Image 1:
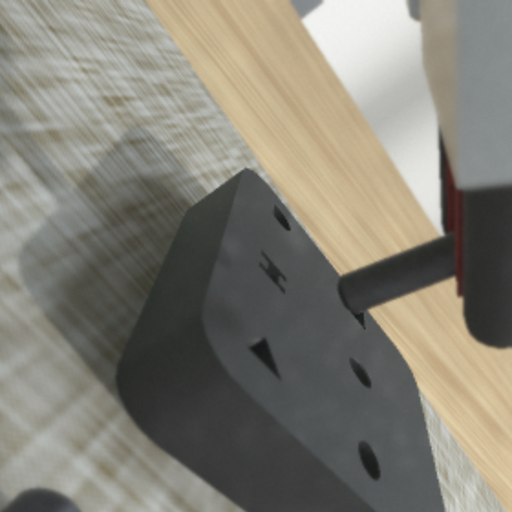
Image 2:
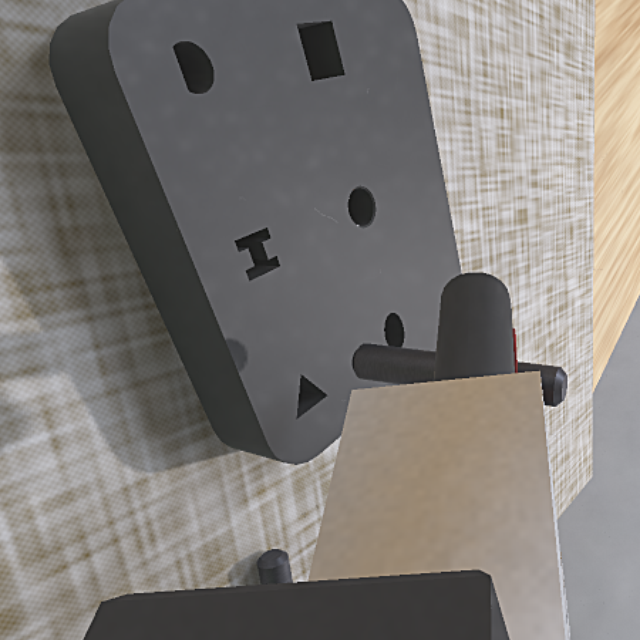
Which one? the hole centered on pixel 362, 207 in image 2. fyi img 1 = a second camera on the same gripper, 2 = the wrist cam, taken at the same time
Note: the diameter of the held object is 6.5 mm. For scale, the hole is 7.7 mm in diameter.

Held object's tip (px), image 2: [358, 360]
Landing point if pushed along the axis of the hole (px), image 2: [306, 352]

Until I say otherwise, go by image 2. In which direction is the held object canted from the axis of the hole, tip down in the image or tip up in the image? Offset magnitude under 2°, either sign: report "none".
none

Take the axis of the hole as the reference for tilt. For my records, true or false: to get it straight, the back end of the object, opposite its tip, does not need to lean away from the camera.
True

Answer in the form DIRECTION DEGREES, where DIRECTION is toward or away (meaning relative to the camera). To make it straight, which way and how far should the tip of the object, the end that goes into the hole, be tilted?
away 11
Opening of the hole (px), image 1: [360, 371]
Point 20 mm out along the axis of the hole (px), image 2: [442, 205]

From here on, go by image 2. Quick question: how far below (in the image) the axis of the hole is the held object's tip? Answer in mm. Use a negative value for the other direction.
29.2

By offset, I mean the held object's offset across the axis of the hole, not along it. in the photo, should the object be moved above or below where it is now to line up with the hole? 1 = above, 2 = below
1
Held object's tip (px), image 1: [343, 296]
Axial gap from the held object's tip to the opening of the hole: 13.3 mm
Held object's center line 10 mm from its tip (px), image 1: [400, 275]
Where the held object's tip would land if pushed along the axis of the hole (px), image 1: [278, 338]

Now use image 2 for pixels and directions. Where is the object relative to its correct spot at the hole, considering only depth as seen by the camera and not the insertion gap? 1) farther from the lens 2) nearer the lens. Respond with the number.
2

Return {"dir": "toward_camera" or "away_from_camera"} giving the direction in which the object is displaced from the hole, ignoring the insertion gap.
{"dir": "toward_camera"}
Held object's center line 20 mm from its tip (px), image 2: [461, 374]
